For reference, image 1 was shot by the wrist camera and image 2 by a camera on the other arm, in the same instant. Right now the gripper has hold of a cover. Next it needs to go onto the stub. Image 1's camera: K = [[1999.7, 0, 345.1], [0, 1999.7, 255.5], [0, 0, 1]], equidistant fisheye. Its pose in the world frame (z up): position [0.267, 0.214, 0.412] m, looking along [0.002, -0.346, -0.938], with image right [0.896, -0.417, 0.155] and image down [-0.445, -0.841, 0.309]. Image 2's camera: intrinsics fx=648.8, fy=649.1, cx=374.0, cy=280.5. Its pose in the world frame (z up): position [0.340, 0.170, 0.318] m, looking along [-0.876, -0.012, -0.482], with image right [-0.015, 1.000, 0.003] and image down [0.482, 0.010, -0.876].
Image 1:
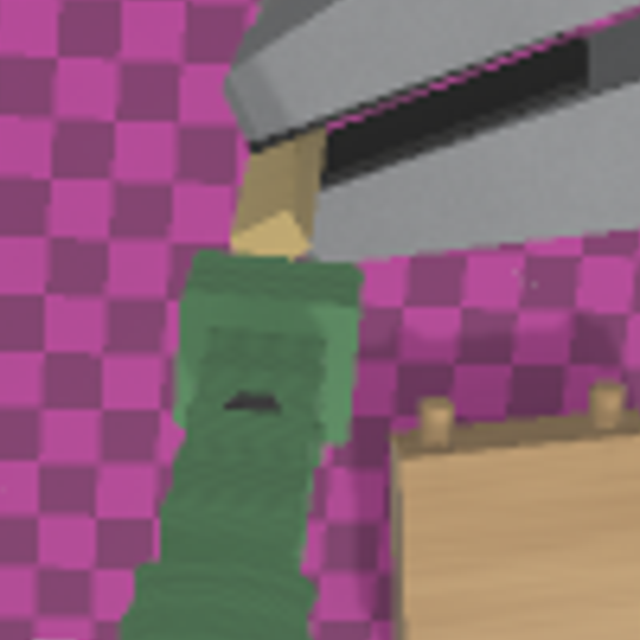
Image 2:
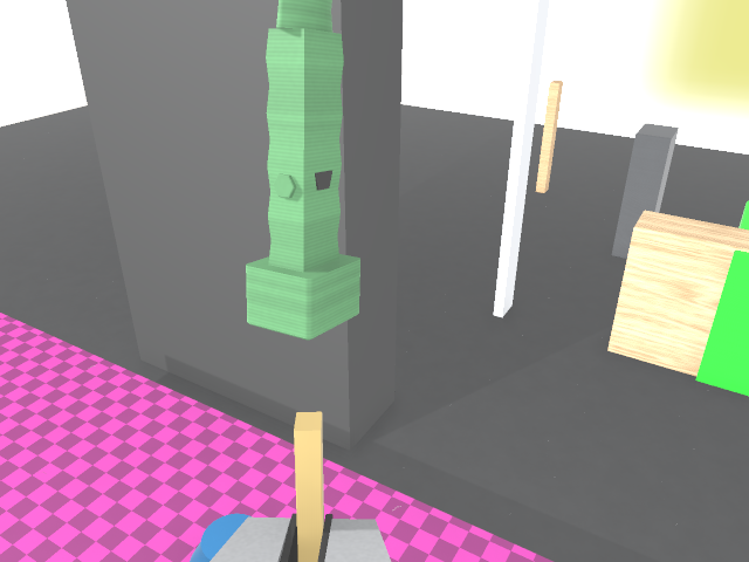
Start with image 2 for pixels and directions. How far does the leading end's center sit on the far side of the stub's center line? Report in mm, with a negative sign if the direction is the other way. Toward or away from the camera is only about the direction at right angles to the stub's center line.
-2

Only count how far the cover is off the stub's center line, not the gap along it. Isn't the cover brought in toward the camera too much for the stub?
Yes

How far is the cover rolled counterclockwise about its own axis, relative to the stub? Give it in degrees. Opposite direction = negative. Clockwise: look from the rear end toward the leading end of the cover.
-33

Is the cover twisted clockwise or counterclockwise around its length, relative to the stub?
clockwise

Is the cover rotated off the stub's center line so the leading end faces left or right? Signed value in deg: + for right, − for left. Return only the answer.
-2

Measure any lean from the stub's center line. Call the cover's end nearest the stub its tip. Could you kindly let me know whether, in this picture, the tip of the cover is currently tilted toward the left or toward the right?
The tip is tilted toward the left.

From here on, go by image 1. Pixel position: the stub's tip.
[269, 243]

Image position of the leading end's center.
[274, 322]

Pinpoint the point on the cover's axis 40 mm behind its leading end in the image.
[223, 590]

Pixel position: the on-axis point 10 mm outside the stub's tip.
[260, 292]

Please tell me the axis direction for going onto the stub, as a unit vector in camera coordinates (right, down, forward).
[0.04, -0.40, 0.92]

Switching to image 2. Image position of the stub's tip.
[308, 421]

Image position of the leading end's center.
[304, 319]

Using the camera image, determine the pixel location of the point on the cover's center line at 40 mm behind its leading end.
[305, 23]

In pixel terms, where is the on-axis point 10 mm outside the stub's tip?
[306, 361]

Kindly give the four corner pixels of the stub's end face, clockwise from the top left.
[296, 412], [322, 411], [320, 430], [293, 430]

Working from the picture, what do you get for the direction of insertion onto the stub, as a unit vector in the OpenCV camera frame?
[-0.01, 0.96, 0.28]

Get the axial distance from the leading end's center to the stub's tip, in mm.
18 mm

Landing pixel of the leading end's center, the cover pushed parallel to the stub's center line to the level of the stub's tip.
[307, 427]

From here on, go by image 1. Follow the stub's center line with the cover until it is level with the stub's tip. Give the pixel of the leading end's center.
[289, 234]
